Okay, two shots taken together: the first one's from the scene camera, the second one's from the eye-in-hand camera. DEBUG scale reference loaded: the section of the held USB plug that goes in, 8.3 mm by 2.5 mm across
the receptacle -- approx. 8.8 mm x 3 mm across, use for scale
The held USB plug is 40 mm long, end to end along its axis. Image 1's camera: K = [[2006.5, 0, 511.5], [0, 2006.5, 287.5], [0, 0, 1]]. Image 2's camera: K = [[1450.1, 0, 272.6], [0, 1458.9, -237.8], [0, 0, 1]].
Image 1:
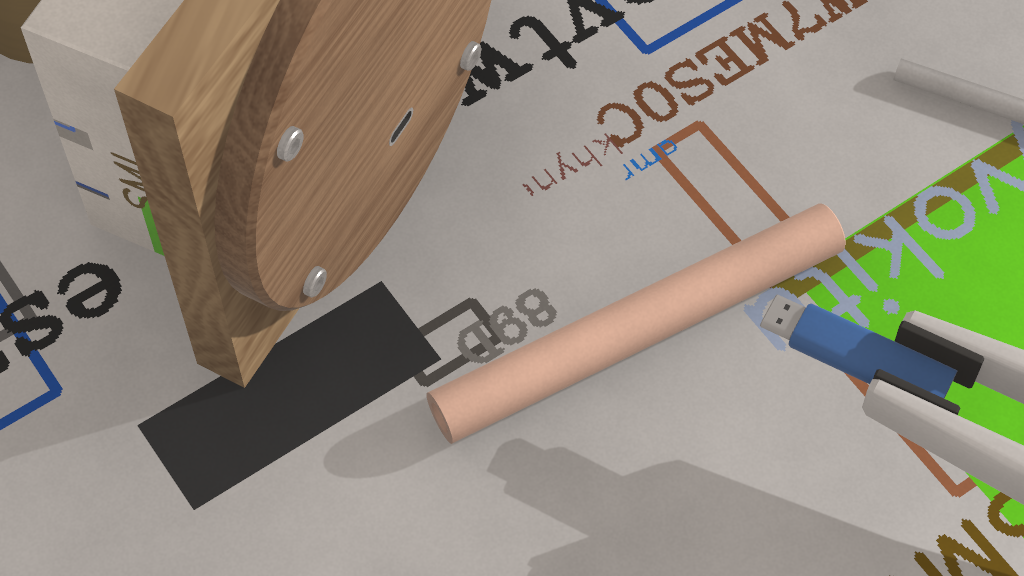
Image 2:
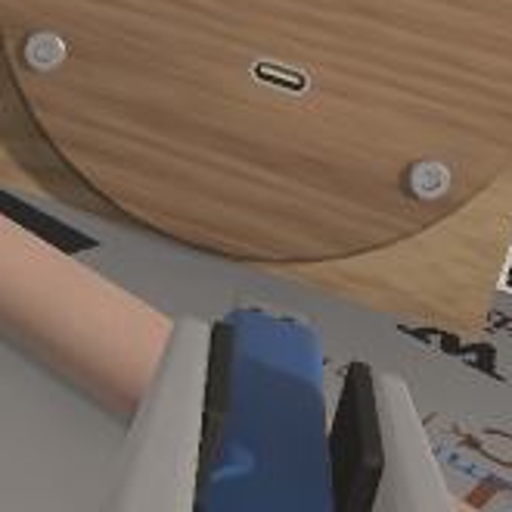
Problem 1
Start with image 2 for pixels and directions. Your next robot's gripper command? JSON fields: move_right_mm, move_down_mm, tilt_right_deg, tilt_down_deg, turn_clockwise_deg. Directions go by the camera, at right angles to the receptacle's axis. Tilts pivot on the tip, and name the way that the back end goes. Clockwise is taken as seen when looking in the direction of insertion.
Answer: {"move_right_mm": 1.6, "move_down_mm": -6.1, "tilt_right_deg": 0, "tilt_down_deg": 0, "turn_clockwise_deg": 2}
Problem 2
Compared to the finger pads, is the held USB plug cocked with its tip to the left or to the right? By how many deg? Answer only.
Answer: 0 degrees
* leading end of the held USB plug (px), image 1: (768, 310)
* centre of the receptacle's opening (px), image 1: (401, 126)
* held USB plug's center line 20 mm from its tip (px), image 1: (855, 350)
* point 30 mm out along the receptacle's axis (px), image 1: (522, 182)
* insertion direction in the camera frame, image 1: [-0.88, -0.42, 0.24]
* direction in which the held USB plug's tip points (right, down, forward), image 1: [-0.88, -0.42, 0.24]
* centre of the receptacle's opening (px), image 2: (280, 76)
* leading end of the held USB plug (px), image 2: (269, 314)
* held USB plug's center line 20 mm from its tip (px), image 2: (268, 396)
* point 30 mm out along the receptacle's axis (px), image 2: (281, 120)
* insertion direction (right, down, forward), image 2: [0.00, 0.00, 1.00]
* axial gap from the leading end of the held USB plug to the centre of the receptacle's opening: 88.4 mm
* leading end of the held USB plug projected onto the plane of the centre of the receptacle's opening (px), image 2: (270, 112)
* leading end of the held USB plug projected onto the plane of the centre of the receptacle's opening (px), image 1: (403, 141)
